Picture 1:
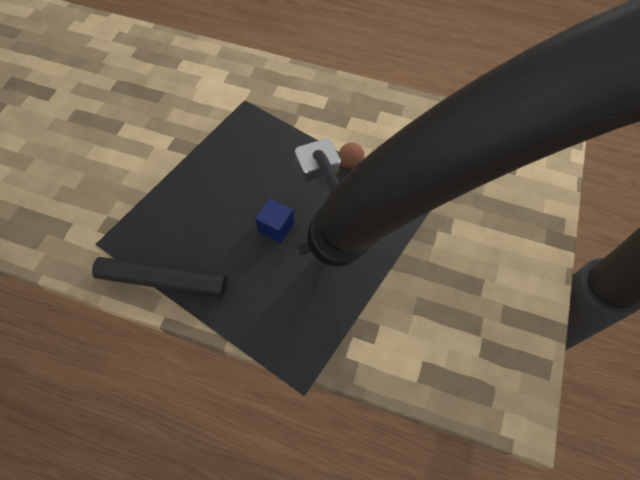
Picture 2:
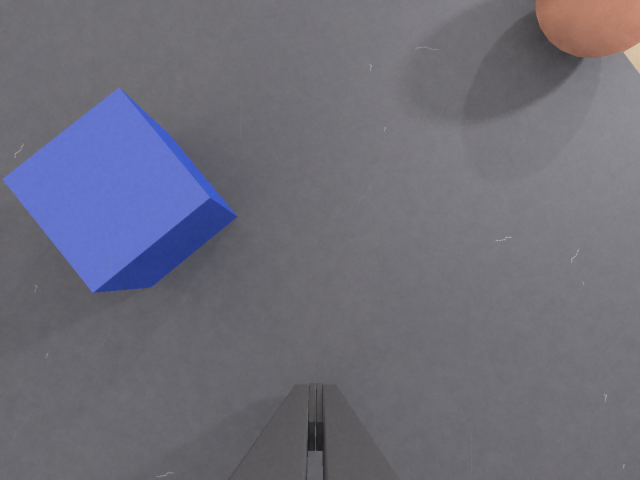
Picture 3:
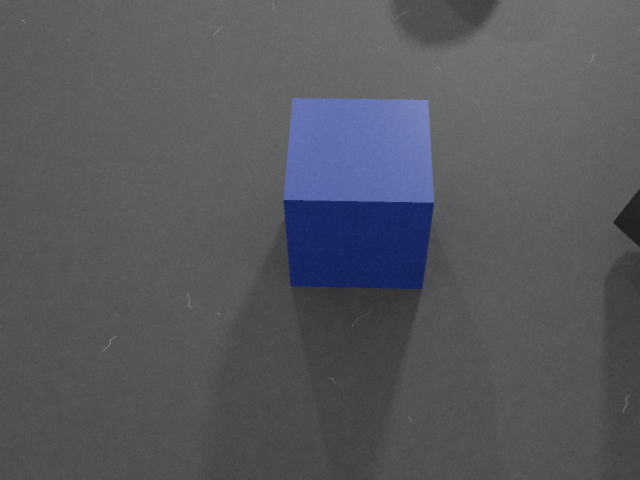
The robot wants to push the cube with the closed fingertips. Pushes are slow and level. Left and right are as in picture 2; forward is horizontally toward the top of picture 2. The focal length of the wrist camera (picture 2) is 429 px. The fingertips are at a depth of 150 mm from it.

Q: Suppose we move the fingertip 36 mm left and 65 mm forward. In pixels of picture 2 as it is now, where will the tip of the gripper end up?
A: (214, 210)

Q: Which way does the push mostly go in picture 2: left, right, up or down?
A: up

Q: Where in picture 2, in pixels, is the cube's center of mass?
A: (137, 200)

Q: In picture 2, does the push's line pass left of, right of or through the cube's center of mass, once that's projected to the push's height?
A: Right of it

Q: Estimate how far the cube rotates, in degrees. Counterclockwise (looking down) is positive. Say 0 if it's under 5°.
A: 8
